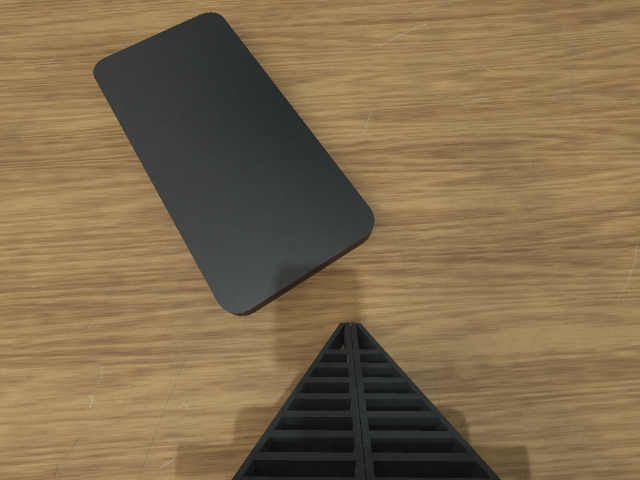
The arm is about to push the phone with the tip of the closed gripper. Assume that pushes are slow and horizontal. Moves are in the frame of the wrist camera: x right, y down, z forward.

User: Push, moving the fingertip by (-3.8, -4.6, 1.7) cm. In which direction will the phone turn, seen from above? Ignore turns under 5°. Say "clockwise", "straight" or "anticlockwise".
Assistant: straight

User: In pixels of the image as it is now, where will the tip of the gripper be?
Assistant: (259, 217)

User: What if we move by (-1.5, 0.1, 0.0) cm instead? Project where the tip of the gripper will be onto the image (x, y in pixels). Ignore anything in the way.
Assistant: (312, 336)

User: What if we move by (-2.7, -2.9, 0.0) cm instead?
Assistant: (280, 257)
